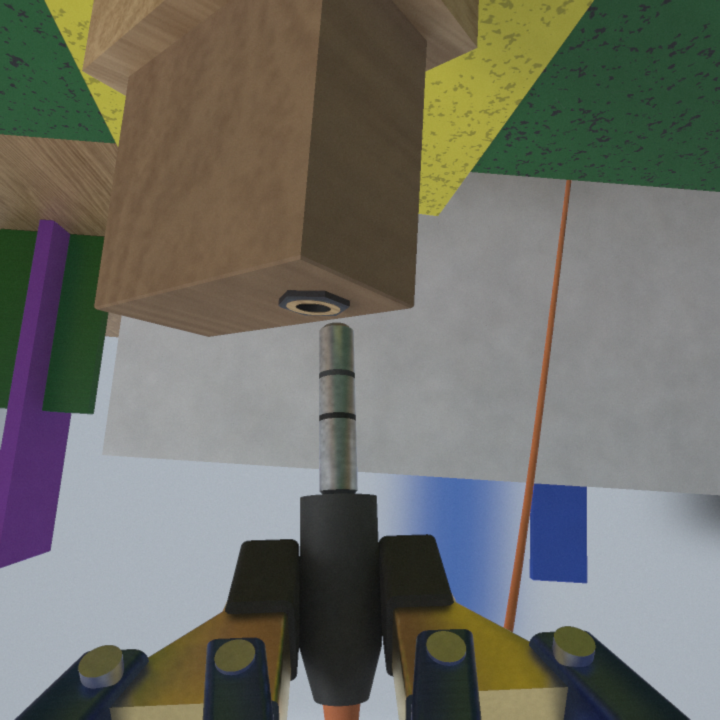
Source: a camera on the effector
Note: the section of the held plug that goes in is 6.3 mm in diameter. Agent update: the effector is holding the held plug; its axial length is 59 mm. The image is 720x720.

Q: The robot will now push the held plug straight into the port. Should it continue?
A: No. Swing the held plug's tail end 4° to the left and 9° further from the camera, pivoting on its tip. Move the held plug 4.6 mm to the left and 8.5 mm further from the camera. Then guide it straight in.
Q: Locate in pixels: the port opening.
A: [313, 307]
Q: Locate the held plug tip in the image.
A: [336, 327]
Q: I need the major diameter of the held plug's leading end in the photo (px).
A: 24 px
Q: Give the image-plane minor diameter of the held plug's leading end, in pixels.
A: 9 px
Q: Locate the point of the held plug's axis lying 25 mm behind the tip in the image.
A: [338, 466]
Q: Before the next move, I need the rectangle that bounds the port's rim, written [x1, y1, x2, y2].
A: [295, 303, 331, 312]
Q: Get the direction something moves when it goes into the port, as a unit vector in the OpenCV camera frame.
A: [0.06, -0.98, 0.17]
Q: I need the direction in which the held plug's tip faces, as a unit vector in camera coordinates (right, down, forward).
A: [-0.02, -0.95, 0.31]
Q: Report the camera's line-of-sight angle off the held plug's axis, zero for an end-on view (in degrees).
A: 68°
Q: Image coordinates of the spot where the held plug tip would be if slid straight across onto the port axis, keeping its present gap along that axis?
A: [311, 334]
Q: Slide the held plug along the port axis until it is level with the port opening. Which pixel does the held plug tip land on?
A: [338, 298]
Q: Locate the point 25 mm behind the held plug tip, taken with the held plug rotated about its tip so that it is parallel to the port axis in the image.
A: [326, 467]
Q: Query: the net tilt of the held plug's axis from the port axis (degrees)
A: 10°
